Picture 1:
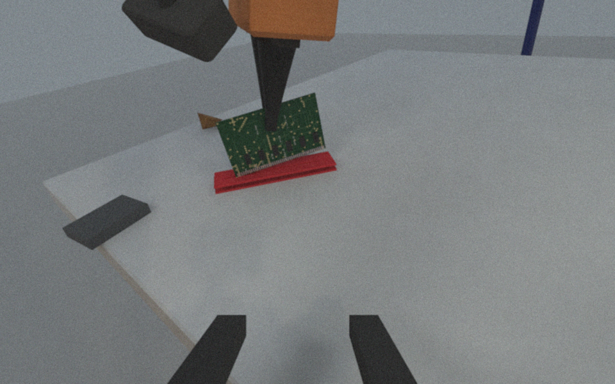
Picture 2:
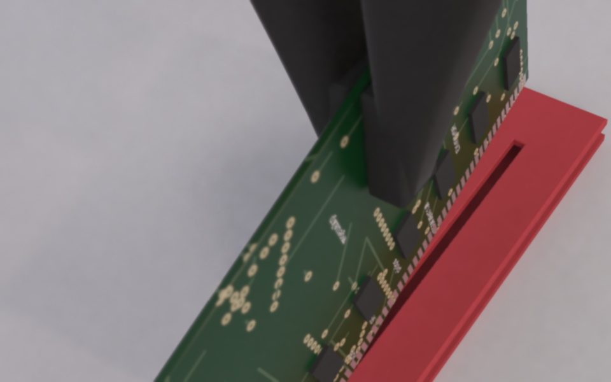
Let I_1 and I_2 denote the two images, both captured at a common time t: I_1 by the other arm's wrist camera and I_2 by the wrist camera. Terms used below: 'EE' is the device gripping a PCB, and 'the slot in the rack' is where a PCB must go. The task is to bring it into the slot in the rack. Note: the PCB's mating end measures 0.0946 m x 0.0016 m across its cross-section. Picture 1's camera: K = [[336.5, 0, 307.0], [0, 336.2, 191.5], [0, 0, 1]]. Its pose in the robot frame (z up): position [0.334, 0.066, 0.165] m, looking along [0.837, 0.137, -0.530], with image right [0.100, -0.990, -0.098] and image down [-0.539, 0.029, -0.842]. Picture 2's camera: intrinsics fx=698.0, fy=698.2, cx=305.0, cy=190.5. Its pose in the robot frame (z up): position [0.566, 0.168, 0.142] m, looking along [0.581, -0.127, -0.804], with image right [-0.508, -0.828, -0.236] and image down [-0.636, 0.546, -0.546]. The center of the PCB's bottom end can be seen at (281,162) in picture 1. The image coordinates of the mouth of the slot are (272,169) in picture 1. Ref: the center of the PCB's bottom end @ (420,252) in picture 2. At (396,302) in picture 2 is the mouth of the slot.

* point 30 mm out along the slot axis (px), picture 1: (267,141)
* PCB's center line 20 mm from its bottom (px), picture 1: (276,144)
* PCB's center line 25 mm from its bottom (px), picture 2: (399,198)
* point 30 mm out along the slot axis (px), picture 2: (373,229)
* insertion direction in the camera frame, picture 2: [0.24, 0.55, 0.80]
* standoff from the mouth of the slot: 5 mm
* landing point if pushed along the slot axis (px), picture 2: (422,264)
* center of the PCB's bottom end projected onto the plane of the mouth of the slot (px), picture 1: (282,167)
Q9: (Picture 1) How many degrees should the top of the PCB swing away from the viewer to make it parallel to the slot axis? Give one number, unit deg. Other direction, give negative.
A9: 2
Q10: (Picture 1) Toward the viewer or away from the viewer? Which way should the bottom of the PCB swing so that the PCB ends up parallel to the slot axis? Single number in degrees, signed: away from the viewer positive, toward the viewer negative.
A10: -2
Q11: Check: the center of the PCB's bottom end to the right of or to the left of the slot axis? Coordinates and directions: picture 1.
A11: right
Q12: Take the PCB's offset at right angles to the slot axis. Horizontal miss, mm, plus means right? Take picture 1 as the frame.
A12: 10 mm
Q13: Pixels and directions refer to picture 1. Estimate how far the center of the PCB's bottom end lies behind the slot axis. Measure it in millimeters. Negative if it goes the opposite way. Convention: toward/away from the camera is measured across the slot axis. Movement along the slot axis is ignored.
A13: 1
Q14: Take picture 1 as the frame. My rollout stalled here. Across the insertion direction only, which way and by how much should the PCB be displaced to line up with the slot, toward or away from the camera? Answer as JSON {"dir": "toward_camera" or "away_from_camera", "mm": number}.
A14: {"dir": "toward_camera", "mm": 1}
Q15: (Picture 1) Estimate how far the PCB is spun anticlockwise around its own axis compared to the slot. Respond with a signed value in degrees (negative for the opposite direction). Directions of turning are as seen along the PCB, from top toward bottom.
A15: 4
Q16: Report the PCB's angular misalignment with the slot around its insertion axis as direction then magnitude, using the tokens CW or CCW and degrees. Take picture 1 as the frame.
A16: CCW 4
